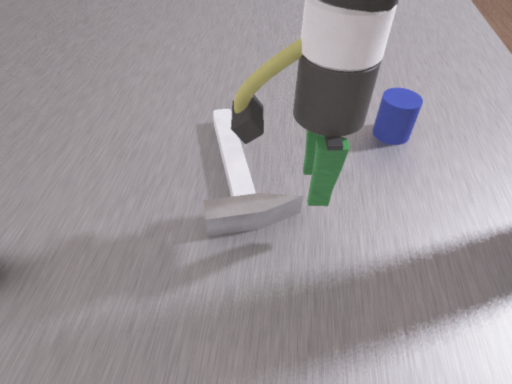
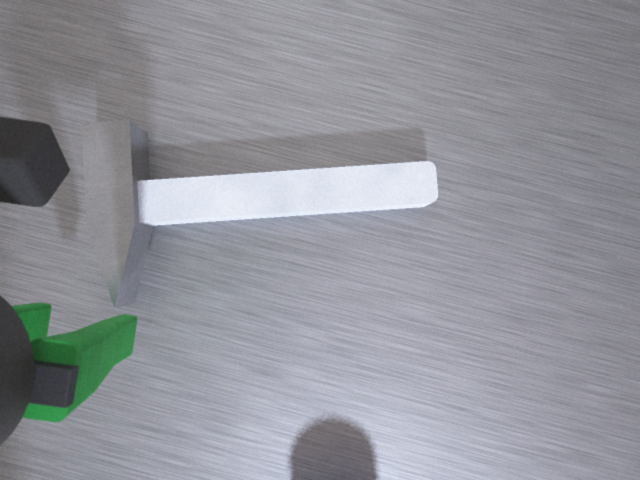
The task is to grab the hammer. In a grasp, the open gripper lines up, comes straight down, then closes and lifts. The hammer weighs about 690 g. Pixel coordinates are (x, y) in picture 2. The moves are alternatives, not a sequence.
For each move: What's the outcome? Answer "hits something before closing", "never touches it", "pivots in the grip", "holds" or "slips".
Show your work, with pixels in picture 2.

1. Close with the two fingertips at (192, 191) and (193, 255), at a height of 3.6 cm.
Way in: clear.
Between the pads: nothing. They close 1.4 cm short of it.
Answer: never touches it

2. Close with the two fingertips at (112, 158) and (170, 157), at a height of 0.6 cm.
Way in: a finger hits the hammer at (94, 167).
Answer: hits something before closing

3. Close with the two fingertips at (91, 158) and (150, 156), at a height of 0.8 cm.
Way in: clear.
The fingers overlap it by 2.2 cm from their tips.
Width at the pads: 3.0 cm
Once gripped, the pads press on it head-on.
Weight: about 690 g
Center of mass: (136, 198), 3.2 cm horizontally from the middle of where it's gripped
The pads can hold that.
Answer: holds
